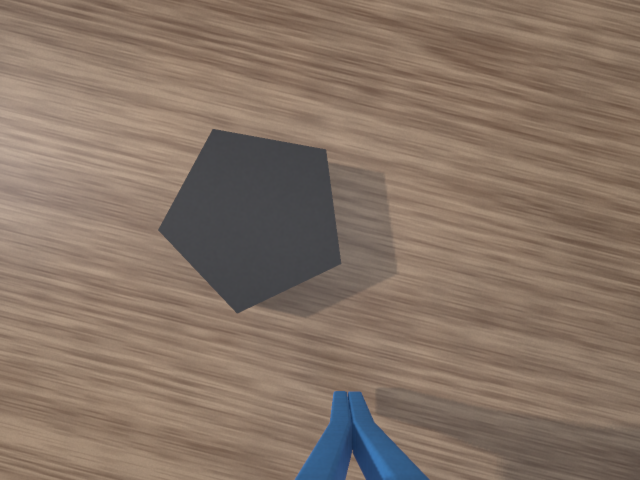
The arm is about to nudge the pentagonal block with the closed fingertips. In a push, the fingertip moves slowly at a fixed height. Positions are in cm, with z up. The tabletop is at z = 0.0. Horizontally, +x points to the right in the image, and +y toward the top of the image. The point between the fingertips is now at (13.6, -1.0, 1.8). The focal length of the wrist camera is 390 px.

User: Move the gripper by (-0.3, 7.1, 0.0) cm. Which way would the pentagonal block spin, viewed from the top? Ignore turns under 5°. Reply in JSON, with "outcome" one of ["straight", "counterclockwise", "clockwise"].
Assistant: {"outcome": "counterclockwise"}

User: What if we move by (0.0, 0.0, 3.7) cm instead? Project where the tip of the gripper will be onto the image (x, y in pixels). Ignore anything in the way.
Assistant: (355, 456)
